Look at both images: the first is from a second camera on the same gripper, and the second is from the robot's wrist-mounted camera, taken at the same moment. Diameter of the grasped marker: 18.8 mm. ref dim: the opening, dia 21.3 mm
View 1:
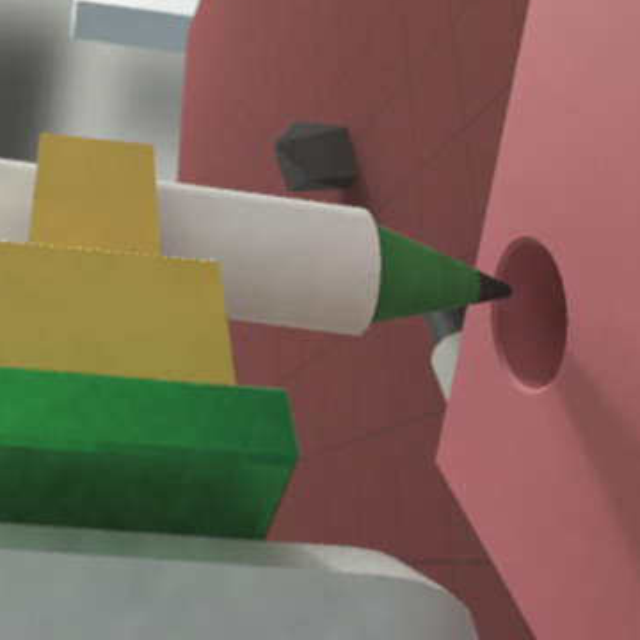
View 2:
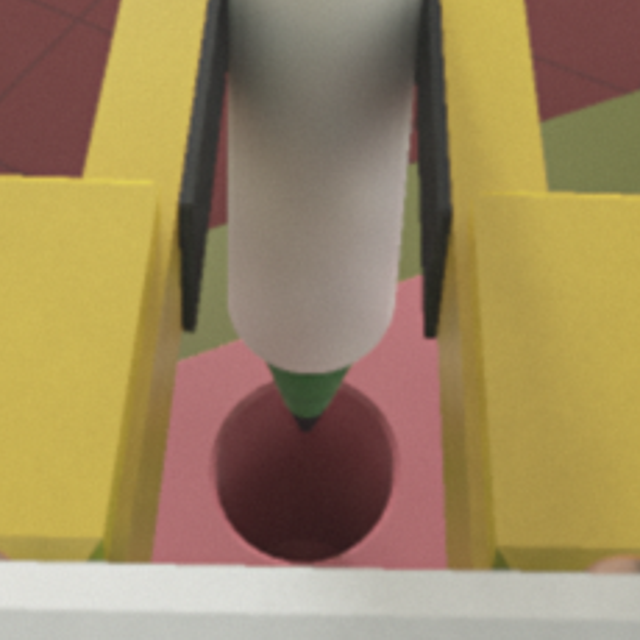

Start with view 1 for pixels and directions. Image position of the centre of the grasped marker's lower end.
[508, 291]
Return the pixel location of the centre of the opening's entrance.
[525, 312]
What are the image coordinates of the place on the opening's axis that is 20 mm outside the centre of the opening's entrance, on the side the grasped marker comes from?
[397, 295]
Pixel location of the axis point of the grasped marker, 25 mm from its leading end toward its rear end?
[351, 270]
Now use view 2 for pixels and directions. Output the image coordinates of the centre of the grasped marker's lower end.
[306, 425]
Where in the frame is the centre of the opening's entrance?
[305, 464]
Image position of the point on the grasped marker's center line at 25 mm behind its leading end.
[312, 288]
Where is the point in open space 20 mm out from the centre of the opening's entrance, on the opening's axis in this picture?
[310, 357]
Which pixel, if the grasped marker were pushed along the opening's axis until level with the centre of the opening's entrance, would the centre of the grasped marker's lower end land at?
[305, 431]
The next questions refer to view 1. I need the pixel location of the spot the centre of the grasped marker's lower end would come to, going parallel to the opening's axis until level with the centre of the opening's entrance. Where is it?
[516, 292]
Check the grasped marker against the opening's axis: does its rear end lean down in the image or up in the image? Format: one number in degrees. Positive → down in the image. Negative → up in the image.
0
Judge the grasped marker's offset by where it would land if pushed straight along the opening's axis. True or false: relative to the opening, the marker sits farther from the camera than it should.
True
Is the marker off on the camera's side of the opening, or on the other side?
the other side
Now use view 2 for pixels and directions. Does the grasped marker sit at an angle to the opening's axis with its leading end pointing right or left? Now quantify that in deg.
0 degrees
